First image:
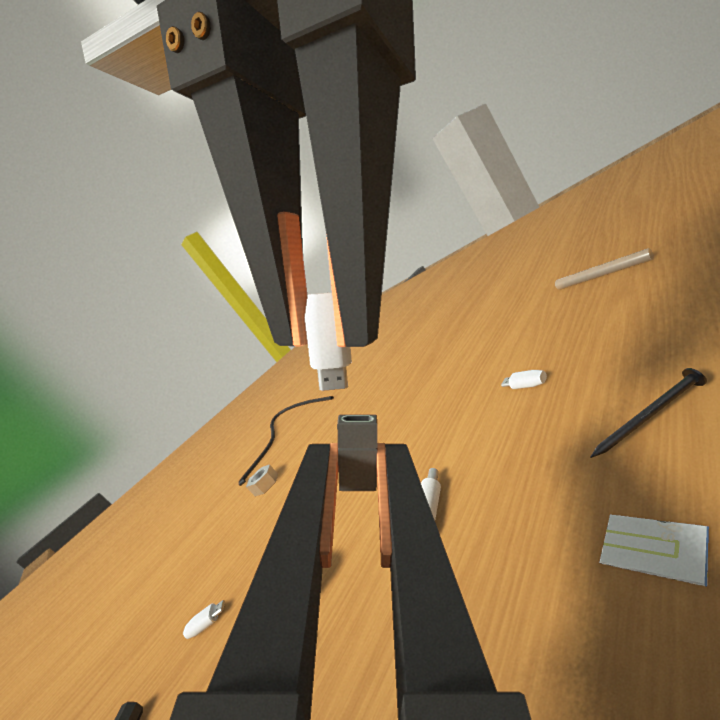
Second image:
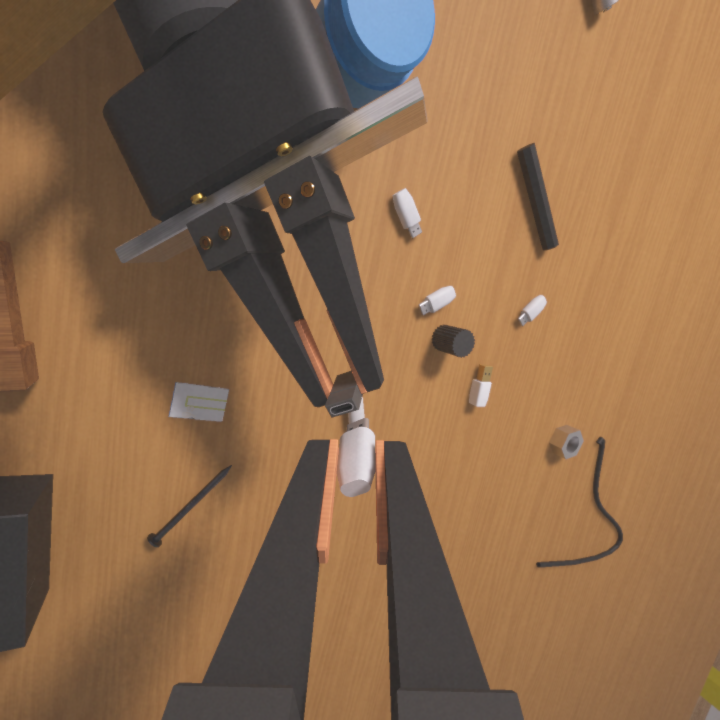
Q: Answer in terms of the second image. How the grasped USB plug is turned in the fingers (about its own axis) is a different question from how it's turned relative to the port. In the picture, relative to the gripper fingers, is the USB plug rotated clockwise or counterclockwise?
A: It's rotated counterclockwise.

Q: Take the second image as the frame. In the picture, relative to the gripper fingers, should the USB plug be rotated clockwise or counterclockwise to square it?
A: It should be rotated clockwise.

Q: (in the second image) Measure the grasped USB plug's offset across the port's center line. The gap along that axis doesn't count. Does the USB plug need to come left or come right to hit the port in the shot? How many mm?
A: Left, 6.9 mm

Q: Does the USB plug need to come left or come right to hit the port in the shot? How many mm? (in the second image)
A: Left, 6.9 mm

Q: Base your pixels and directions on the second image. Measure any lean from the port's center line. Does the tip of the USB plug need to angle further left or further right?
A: Further right

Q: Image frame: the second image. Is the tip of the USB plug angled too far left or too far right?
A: Too far left

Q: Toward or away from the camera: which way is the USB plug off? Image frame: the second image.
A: Toward the camera

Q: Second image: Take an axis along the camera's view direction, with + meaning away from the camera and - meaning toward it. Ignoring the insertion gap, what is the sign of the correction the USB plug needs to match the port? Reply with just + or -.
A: +

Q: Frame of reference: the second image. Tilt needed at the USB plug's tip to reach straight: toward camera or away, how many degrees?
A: Away, 2°
